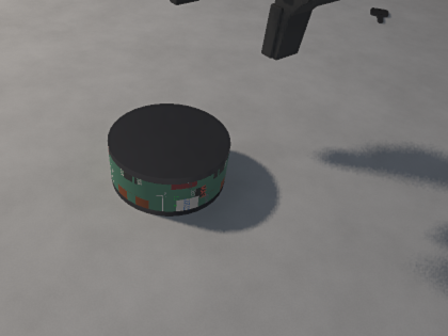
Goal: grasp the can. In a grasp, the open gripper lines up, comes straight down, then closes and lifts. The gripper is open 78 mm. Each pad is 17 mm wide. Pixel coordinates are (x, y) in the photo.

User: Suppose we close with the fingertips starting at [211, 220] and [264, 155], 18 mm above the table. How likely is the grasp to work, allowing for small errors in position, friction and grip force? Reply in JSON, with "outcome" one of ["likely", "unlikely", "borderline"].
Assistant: {"outcome": "unlikely"}
